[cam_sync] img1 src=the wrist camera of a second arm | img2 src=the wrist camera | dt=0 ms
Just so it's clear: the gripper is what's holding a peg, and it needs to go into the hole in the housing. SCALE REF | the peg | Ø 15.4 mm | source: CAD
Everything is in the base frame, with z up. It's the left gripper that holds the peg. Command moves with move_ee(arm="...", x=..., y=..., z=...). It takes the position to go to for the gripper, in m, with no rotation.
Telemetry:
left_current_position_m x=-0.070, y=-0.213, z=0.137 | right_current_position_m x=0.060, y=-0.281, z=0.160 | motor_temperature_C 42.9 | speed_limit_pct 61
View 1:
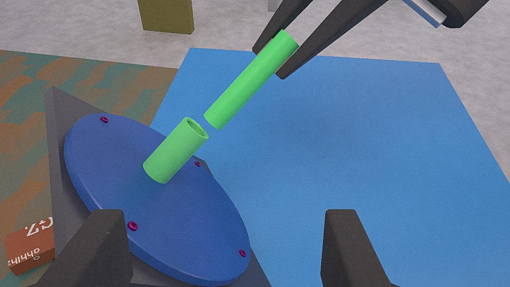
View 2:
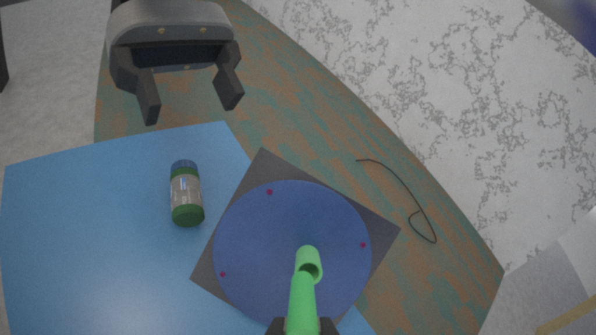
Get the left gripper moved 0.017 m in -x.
move_ee(arm="left", x=-0.087, y=-0.213, z=0.137)
